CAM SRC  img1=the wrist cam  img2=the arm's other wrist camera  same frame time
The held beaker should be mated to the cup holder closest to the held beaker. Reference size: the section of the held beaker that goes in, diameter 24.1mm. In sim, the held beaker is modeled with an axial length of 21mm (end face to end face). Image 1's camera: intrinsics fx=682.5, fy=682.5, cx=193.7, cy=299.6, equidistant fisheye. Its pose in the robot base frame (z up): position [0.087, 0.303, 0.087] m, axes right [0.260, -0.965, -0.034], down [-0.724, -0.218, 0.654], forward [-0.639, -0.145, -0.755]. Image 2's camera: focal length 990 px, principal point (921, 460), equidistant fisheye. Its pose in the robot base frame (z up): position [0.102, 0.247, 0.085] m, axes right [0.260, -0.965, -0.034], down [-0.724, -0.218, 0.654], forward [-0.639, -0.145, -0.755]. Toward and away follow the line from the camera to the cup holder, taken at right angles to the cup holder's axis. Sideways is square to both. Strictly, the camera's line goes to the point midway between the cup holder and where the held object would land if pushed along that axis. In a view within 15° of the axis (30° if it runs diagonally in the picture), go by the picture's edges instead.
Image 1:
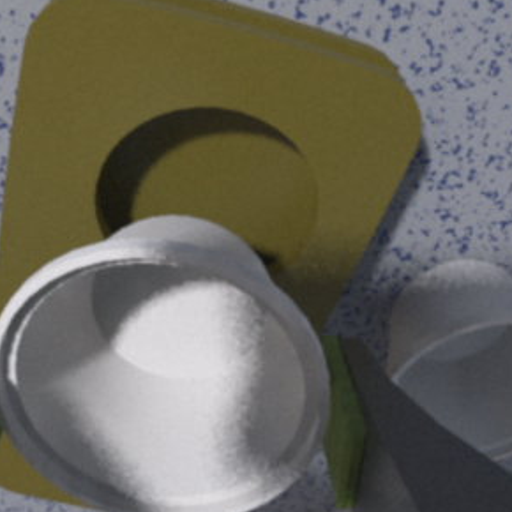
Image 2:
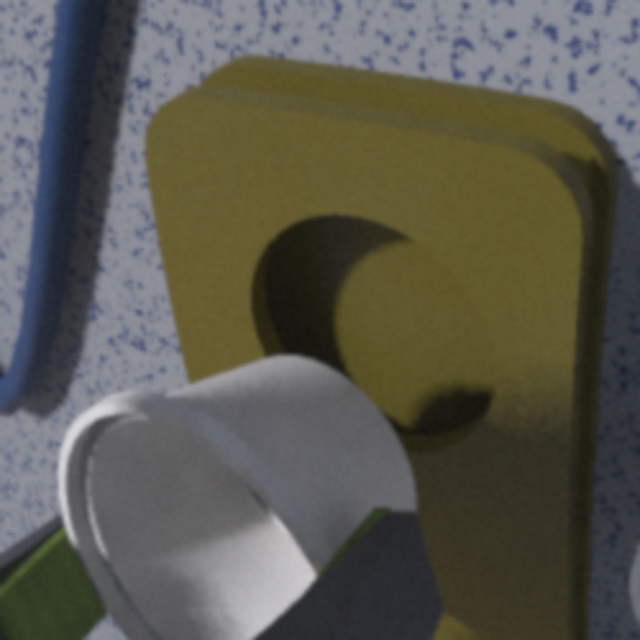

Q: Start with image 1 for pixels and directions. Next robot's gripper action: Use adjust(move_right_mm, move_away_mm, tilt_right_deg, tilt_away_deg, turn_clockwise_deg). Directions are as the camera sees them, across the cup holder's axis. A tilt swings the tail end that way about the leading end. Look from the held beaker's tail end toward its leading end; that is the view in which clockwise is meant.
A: adjust(2.9, -7.2, 4, 11, 0)
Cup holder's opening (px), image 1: (206, 209)
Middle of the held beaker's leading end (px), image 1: (178, 303)
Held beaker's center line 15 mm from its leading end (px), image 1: (161, 373)
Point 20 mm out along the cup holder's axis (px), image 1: (202, 309)
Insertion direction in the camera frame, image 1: [0.03, -0.65, 0.76]
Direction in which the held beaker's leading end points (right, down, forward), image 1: [0.10, -0.50, 0.86]
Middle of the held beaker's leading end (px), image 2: (318, 465)
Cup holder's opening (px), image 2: (367, 342)
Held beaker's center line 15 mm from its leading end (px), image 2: (230, 549)
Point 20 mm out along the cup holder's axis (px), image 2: (273, 472)
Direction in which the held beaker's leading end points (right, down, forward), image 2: [0.10, -0.50, 0.86]
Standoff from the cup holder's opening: 11.0 mm
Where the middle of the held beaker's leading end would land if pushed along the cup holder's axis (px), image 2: (363, 397)
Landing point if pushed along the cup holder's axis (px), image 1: (182, 251)
